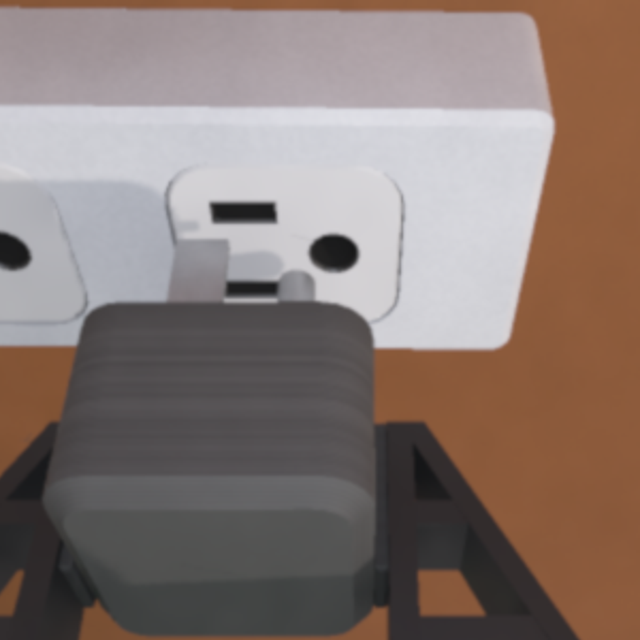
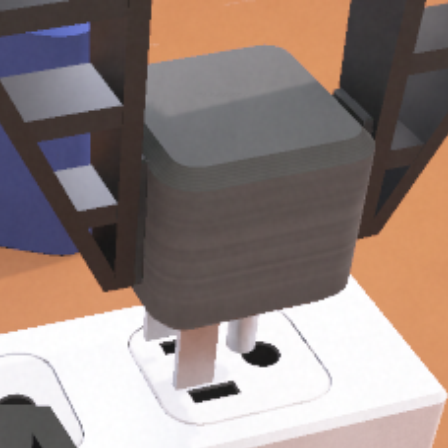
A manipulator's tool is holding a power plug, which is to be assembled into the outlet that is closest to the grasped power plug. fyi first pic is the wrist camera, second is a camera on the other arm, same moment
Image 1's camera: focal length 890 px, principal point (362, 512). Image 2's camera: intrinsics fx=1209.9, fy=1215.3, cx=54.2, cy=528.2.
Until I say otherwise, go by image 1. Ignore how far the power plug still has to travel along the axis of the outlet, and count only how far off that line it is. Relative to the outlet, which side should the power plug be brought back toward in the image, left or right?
Right
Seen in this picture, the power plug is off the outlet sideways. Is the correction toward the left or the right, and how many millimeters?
Toward the right, 4 mm
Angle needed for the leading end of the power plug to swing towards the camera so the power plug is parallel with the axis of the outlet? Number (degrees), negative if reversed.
0
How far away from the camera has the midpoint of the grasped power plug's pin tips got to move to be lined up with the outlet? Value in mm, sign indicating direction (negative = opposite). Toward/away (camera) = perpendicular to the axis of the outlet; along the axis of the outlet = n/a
-2
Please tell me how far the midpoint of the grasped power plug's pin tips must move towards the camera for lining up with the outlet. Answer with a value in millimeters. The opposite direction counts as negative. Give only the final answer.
2
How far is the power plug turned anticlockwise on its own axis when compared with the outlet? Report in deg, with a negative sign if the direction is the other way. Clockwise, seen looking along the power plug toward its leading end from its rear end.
1
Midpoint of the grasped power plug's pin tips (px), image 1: (251, 281)
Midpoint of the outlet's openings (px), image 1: (288, 253)
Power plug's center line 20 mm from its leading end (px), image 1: (239, 403)
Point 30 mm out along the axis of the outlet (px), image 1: (276, 440)
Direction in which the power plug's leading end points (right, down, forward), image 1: [0.00, -0.85, 0.53]
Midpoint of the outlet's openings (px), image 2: (228, 361)
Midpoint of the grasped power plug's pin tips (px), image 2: (206, 353)
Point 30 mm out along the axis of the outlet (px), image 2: (247, 201)
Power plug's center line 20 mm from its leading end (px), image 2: (217, 248)
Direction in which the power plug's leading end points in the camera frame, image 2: [0.01, 0.68, 0.73]
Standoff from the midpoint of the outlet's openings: 4 mm
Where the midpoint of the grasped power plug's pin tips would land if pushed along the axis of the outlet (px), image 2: (204, 371)
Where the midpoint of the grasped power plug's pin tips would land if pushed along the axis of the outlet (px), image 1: (253, 260)
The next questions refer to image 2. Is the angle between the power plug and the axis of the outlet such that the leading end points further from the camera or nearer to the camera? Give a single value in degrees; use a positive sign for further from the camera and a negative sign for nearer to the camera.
0
